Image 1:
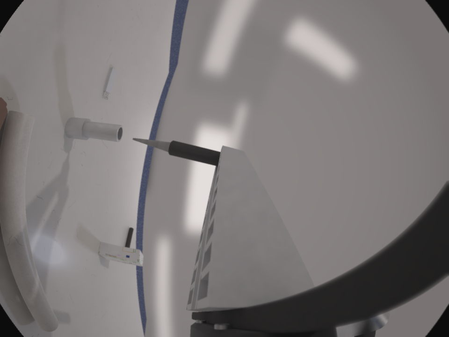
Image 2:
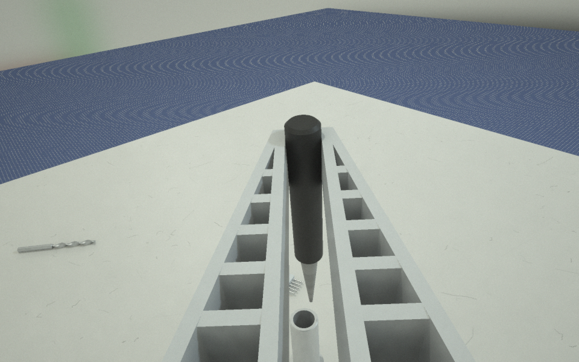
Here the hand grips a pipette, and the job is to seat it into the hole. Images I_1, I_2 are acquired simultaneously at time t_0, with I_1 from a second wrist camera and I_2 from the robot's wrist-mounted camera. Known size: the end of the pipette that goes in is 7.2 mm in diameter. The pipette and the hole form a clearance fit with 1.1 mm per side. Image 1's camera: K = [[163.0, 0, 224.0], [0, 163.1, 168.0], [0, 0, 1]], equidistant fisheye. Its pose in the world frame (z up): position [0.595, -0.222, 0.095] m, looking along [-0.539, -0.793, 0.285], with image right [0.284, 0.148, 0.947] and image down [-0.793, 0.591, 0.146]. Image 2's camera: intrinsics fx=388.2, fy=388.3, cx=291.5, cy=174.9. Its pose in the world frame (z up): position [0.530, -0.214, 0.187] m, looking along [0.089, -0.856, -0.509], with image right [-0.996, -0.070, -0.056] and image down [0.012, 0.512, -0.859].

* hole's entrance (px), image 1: (120, 133)
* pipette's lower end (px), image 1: (132, 138)
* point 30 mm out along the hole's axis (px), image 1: (158, 139)
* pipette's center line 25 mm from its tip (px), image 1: (164, 146)
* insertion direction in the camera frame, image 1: [-0.95, -0.15, -0.28]
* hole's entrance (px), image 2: (303, 319)
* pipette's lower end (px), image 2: (311, 300)
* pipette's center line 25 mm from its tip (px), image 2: (309, 262)
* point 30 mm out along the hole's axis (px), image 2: (300, 267)
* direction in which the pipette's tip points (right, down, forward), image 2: [0.06, 0.78, 0.62]
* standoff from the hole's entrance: 10.2 mm
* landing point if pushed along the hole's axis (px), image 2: (311, 317)
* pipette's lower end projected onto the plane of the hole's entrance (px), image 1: (120, 137)
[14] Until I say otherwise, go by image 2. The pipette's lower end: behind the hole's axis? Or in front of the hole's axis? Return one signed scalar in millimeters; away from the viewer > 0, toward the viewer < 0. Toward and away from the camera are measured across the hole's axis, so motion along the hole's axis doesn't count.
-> 0.8
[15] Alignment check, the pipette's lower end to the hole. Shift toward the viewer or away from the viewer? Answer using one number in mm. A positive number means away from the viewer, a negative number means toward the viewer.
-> -0.8
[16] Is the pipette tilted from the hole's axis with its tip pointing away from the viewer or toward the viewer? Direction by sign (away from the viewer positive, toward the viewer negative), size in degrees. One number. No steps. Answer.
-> 8
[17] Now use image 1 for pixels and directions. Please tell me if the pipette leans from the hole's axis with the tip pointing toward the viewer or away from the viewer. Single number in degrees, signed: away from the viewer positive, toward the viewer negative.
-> 6
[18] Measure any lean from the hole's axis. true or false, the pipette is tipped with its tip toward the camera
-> false
